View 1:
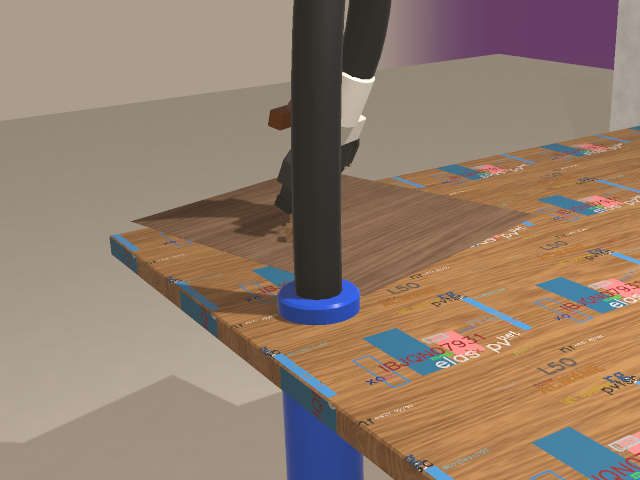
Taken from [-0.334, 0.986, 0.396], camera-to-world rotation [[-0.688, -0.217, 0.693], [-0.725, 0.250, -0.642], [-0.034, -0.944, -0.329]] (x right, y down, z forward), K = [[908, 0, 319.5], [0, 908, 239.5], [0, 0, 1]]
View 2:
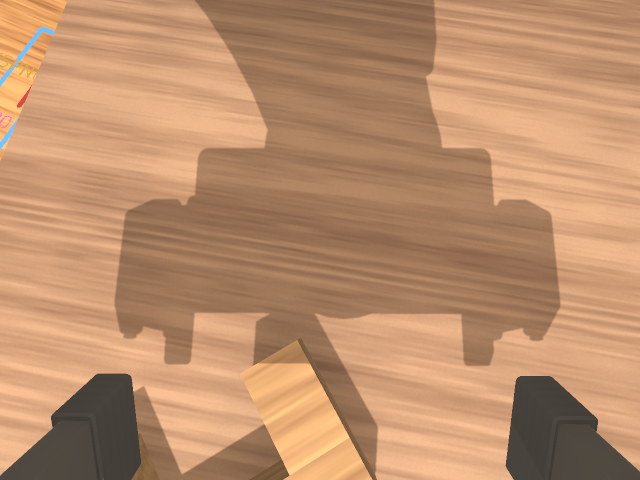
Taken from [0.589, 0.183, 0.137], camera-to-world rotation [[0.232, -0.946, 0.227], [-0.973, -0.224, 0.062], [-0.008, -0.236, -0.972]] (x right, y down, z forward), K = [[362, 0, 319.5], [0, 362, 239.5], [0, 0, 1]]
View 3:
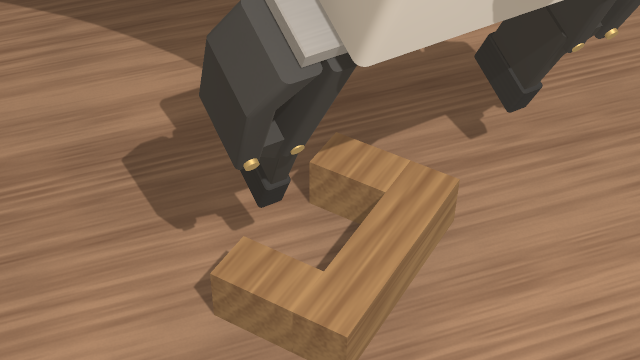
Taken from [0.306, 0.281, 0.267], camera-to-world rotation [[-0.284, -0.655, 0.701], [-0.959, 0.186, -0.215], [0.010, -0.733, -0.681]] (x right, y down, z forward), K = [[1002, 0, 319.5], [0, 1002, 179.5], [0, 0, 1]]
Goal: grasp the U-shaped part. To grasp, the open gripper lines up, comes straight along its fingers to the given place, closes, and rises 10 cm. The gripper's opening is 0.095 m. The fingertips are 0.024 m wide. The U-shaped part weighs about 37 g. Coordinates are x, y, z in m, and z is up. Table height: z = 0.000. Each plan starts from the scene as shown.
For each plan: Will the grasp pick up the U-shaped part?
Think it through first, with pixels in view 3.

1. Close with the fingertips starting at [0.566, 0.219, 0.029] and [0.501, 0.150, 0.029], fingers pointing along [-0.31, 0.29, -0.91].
Open fingertips: [274, 158] and [529, 248]
Their height above the table: 0.029 m
Way in: clear.
Between the pads: nothing. They close 0.003 m short of it.
Answer: No

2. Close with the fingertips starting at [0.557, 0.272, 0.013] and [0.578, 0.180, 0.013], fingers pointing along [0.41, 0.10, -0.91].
Open fingertips: [134, 239] and [365, 152]
Their height above the table: 0.013 m
Way in: a finger hits the U-shaped part at [404, 158].
Answer: No

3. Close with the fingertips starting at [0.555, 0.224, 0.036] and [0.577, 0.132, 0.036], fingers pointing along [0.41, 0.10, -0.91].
Open fingertips: [266, 166] and [489, 84]
Their height above the table: 0.036 m
Way in: clear.
Between the pads: nothing. They close 0.011 m short of it.
Answer: No
